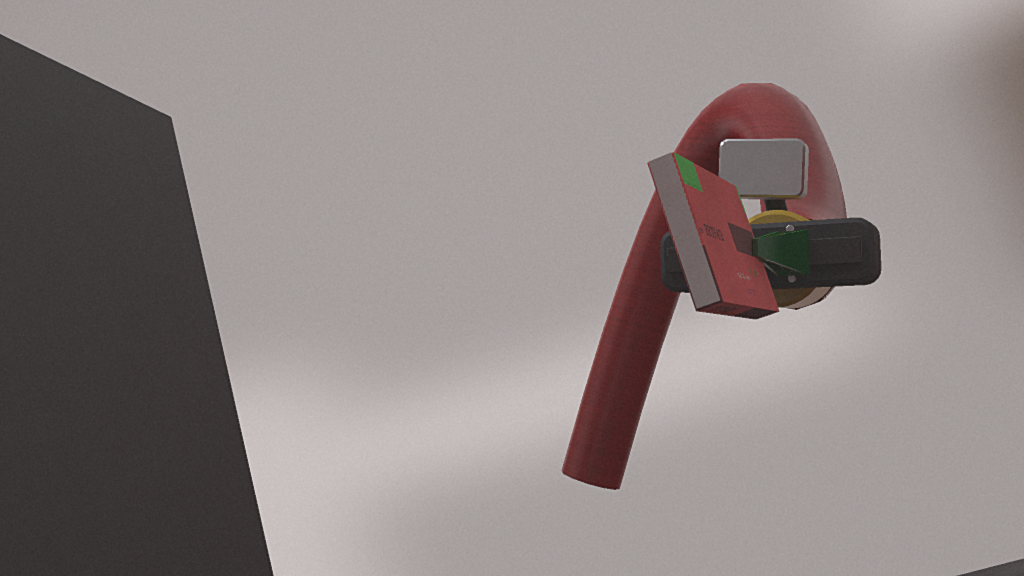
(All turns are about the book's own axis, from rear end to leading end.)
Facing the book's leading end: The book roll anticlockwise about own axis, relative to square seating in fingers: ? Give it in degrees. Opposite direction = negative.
17
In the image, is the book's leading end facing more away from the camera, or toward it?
toward
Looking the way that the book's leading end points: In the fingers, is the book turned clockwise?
yes
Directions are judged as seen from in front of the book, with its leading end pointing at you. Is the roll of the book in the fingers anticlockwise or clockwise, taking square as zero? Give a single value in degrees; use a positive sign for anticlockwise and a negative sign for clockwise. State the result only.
17
